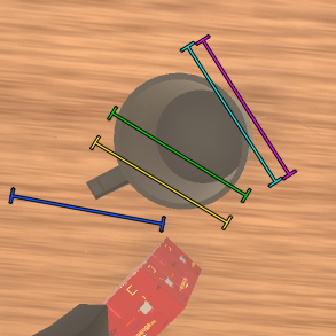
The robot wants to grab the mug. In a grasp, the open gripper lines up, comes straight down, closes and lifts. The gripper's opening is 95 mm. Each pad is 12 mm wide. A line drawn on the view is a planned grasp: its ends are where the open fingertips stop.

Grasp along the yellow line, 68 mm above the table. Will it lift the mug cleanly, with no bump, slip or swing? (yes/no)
yes
